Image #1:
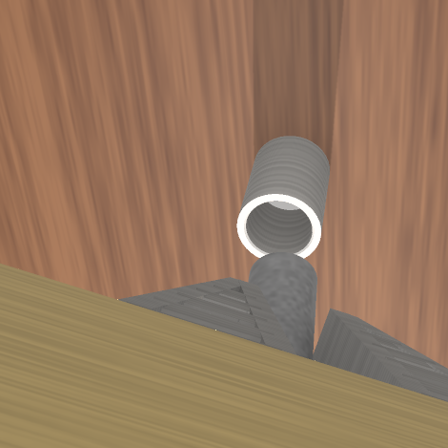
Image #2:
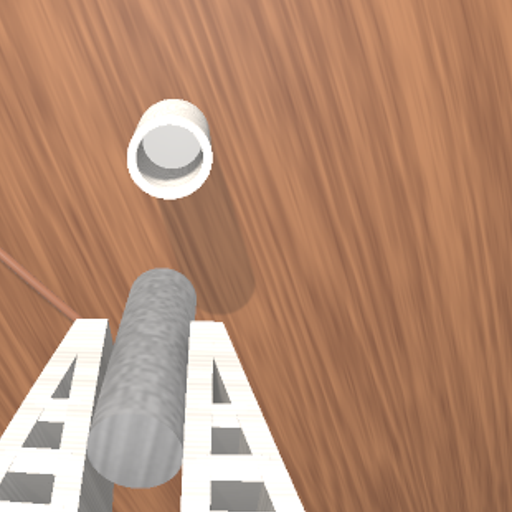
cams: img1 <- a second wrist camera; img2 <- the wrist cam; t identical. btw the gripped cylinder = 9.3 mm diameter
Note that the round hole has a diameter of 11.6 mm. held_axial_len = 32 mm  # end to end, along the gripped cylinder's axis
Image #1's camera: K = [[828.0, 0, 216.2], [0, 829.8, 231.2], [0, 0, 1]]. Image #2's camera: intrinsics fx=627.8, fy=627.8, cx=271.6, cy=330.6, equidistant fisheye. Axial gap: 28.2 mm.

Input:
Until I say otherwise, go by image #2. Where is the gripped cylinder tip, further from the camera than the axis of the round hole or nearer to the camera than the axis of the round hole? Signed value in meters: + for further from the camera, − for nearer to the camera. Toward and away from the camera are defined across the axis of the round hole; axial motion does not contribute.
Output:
0.0125

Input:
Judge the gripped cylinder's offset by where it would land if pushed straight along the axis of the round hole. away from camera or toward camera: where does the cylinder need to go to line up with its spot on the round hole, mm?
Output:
toward camera, 12.5 mm

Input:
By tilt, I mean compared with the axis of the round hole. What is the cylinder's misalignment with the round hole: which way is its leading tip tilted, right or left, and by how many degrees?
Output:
Right, 3 degrees

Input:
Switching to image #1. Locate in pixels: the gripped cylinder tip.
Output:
[283, 278]

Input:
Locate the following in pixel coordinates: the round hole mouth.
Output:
[278, 229]

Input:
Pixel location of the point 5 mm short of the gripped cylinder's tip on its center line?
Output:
[280, 303]

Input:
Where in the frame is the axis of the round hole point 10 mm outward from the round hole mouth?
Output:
[271, 265]

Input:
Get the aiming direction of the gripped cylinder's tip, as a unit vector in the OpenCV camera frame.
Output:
[0.13, -0.60, 0.79]

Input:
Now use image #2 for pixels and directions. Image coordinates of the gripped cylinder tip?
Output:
[162, 298]

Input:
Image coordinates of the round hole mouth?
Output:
[169, 158]

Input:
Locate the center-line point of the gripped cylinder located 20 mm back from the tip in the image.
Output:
[147, 380]

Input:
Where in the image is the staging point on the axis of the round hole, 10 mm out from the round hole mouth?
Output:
[167, 174]

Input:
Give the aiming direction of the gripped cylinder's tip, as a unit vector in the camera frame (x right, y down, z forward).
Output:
[-0.06, -0.49, 0.87]

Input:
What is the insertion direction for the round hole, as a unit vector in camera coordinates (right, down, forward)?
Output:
[-0.12, -0.50, 0.86]

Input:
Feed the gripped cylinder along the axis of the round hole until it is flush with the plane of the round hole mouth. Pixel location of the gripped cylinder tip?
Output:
[169, 227]

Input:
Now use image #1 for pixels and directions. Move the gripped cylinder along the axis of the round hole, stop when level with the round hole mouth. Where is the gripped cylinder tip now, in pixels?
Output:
[303, 171]

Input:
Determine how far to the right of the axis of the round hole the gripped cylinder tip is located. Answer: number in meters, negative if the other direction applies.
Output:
0.0021

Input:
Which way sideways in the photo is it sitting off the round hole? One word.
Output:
right
